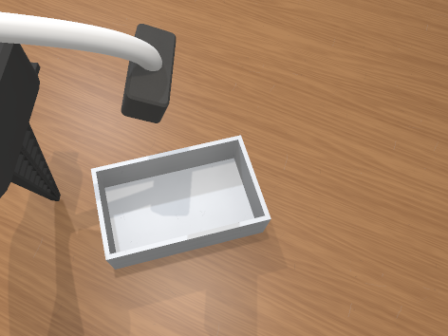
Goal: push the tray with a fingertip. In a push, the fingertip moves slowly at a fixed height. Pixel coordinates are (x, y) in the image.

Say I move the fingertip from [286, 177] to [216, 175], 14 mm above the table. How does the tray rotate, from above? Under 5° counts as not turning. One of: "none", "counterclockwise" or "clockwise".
counterclockwise
